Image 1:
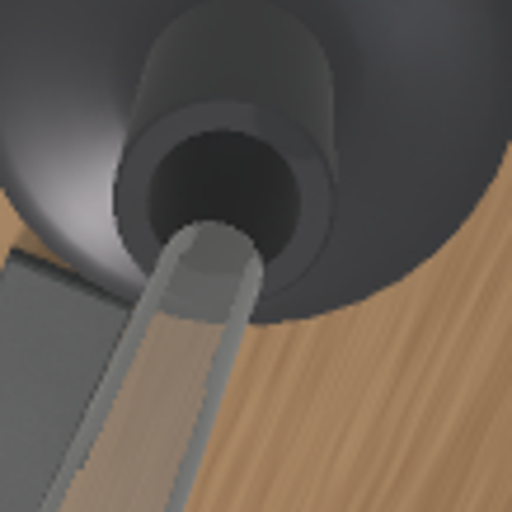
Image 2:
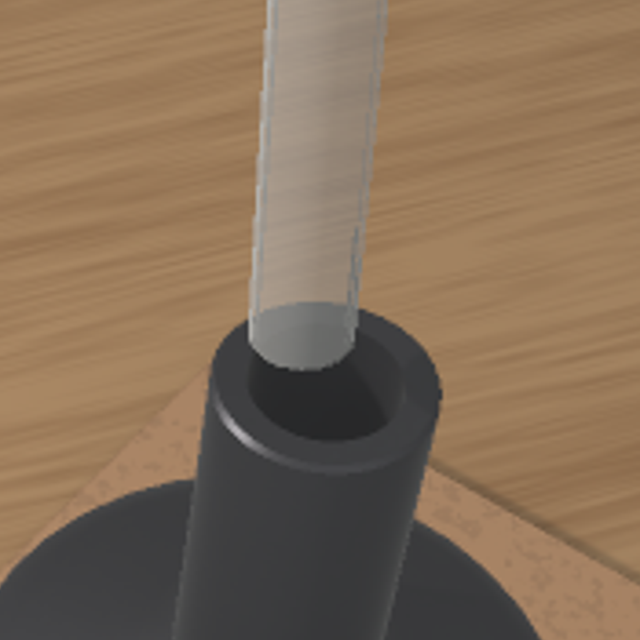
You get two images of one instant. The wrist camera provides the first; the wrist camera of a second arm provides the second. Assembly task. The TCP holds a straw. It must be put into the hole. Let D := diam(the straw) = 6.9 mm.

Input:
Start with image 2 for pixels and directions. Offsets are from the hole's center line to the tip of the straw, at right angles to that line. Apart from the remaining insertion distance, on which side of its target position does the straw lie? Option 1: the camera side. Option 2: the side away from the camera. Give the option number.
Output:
1
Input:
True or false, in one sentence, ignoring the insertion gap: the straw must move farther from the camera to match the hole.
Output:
True, it must move farther from the camera.
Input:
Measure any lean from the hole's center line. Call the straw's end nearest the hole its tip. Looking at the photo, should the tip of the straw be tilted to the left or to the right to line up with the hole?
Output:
To the left.
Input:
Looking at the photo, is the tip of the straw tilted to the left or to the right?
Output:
To the right.
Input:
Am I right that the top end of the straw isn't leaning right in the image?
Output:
Yes
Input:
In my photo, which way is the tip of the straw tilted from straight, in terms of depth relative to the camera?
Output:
Toward the camera
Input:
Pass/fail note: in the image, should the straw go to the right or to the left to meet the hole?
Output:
To the right
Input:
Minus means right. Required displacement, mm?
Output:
-2.2 mm
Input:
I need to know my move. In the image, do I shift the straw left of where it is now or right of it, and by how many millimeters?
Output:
Right of it, 2.2 mm
